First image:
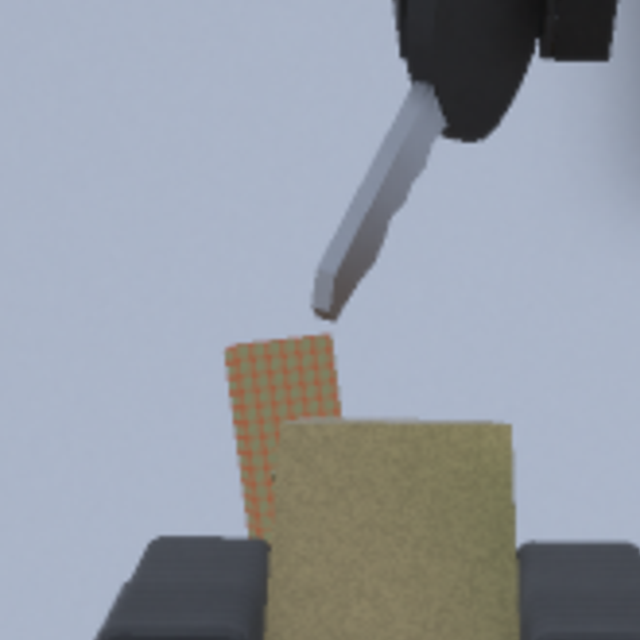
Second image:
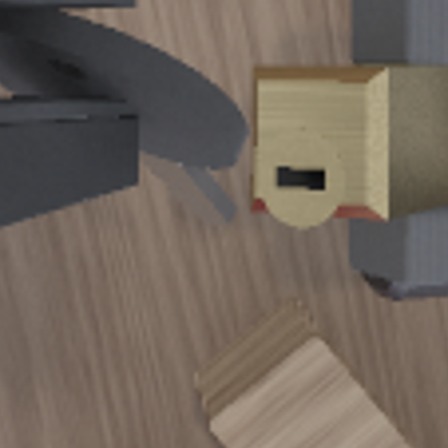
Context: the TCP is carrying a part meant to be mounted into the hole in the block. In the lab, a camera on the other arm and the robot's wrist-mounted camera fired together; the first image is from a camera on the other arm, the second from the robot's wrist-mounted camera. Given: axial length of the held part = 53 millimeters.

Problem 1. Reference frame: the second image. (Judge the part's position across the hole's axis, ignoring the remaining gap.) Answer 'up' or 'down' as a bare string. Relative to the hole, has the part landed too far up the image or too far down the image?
down
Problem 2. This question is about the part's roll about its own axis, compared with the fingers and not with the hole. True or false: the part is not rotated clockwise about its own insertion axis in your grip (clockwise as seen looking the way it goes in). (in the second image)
False
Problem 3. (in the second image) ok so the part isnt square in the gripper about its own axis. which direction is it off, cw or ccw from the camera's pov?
cw
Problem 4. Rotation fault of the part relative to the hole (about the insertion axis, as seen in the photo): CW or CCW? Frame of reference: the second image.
CW
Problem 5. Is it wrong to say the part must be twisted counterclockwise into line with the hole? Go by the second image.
No
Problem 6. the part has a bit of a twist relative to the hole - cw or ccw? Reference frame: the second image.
cw
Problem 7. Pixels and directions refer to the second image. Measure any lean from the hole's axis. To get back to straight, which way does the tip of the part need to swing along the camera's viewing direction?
Toward the camera
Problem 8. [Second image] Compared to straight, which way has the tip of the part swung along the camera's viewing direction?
Away from the camera
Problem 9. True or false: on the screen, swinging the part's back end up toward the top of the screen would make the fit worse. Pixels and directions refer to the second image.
True
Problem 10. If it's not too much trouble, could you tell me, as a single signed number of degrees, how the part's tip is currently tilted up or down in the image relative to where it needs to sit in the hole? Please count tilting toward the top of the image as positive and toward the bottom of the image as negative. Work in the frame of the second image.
-20°
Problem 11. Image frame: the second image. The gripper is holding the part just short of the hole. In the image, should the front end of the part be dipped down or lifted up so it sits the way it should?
up
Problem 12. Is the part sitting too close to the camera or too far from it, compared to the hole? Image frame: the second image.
Too far
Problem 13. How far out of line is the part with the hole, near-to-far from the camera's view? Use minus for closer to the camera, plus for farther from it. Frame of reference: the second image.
+1 mm
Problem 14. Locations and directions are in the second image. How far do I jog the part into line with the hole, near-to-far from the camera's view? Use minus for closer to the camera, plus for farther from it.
-1 mm
